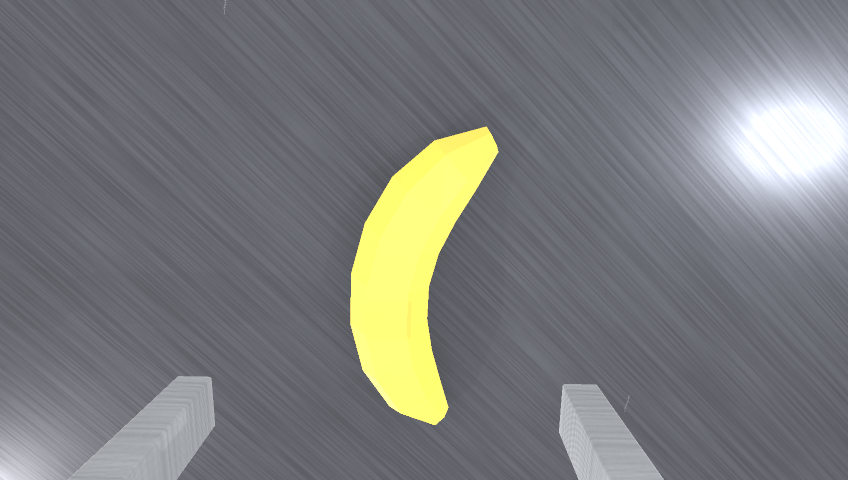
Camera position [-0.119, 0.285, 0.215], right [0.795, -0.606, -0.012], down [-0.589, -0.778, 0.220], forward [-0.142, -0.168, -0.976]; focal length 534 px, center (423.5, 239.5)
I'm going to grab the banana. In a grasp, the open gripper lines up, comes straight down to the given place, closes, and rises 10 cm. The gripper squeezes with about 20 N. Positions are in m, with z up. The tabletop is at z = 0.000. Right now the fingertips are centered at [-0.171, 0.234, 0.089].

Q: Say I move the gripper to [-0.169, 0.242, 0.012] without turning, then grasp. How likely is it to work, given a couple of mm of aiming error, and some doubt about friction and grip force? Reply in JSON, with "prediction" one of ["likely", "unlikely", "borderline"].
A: {"prediction": "borderline"}

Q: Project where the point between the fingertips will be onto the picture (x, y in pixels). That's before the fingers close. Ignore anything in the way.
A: [395, 285]

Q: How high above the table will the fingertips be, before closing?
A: 0.012 m

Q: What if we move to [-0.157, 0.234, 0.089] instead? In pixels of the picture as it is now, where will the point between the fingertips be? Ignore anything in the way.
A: [431, 374]

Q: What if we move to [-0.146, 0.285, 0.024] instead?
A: [368, 167]

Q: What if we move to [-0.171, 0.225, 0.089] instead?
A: [409, 431]

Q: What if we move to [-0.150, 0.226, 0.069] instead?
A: [467, 349]

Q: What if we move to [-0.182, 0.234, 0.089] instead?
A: [353, 429]

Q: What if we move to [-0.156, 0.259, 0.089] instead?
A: [371, 299]
